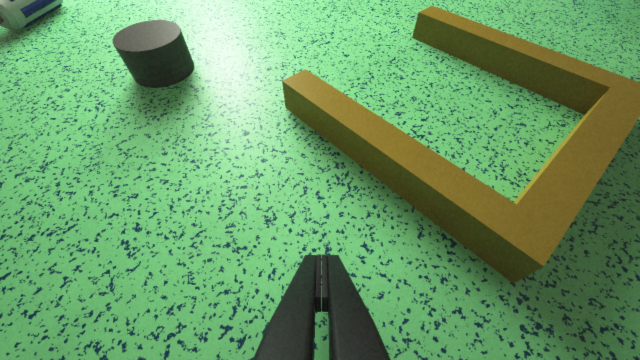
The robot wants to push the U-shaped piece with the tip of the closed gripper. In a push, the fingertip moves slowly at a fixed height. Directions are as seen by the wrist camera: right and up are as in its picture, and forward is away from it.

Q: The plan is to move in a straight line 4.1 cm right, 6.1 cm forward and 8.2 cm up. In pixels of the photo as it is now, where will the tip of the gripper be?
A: (395, 81)

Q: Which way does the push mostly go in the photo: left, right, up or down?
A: up

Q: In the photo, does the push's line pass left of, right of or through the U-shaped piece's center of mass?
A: Left of it

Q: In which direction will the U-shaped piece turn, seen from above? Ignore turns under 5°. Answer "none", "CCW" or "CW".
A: CW

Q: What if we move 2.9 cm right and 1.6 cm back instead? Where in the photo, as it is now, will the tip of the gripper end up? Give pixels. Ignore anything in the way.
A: (423, 274)
